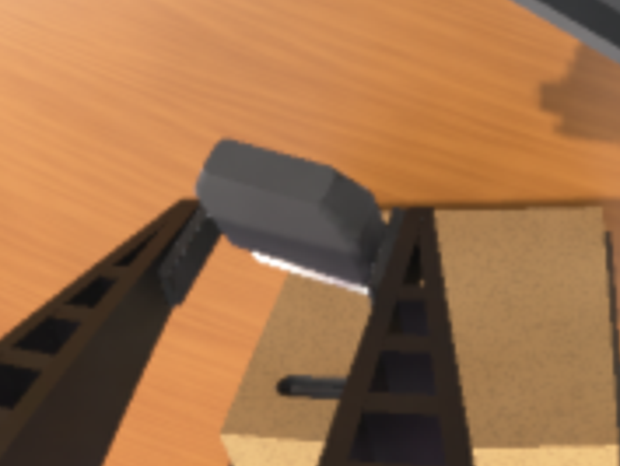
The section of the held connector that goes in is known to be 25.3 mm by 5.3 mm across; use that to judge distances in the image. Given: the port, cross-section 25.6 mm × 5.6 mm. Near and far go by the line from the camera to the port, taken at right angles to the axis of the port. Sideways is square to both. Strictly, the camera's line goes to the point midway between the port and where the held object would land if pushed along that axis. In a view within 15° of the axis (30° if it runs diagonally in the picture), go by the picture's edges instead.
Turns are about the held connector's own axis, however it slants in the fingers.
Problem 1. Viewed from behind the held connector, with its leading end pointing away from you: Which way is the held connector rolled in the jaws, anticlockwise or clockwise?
clockwise
